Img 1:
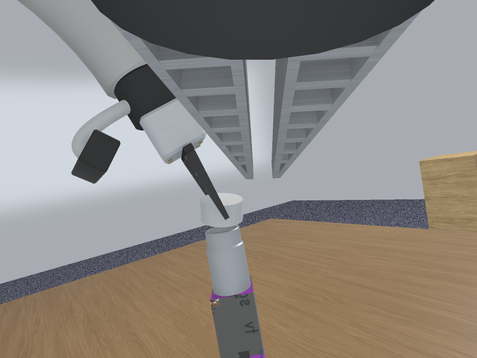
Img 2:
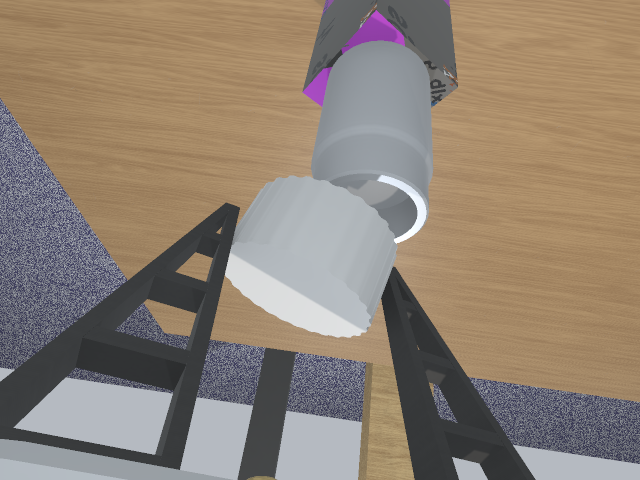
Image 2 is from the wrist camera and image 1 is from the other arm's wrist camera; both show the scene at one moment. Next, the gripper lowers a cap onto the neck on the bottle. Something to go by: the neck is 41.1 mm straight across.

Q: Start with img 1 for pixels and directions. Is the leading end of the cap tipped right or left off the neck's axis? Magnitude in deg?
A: left, 9°
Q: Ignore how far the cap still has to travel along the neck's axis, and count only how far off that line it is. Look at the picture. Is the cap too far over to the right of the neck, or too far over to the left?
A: right
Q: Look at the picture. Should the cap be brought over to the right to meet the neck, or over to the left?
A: left
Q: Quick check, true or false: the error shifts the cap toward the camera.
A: True
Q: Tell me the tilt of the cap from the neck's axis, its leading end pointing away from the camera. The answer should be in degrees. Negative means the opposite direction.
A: 13
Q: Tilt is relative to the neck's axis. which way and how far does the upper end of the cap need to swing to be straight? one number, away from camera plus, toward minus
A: +13°
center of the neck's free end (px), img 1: (222, 228)
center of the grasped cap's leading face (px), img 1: (221, 219)
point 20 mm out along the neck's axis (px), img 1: (219, 212)
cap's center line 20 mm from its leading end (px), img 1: (221, 202)
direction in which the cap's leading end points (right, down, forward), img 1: [-0.01, 0.97, 0.24]
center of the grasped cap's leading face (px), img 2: (324, 231)
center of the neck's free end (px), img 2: (367, 214)
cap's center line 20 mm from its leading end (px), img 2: (298, 283)
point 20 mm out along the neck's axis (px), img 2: (363, 263)
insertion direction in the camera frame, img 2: [0.13, -0.81, 0.57]
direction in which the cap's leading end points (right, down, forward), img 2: [0.39, -0.76, 0.51]
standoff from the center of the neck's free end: 13.6 mm
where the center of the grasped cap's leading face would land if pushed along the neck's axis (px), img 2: (329, 198)
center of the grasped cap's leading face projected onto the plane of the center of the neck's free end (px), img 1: (223, 231)
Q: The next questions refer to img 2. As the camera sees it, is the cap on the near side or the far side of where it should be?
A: the near side
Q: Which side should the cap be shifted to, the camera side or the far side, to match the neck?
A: The far side, 5.9 mm.
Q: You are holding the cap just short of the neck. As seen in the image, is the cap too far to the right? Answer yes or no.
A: No
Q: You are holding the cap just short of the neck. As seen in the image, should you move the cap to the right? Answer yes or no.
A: Yes
